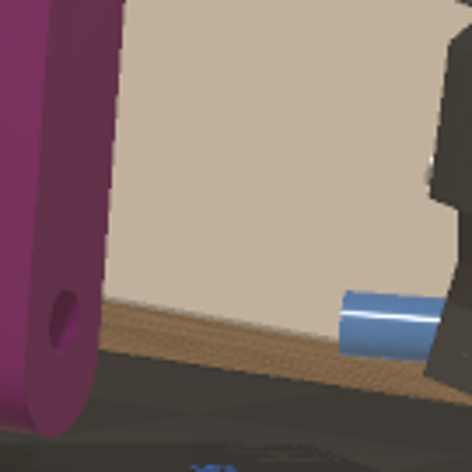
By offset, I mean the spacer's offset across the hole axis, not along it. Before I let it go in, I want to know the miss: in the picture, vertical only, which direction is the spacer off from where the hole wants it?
Up

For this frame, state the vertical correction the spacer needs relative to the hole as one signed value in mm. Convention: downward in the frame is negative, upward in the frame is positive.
-4.2 mm

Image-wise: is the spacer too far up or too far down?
Too far up

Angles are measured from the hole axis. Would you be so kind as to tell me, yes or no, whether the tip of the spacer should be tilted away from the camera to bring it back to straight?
Yes

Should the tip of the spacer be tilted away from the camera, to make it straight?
Yes
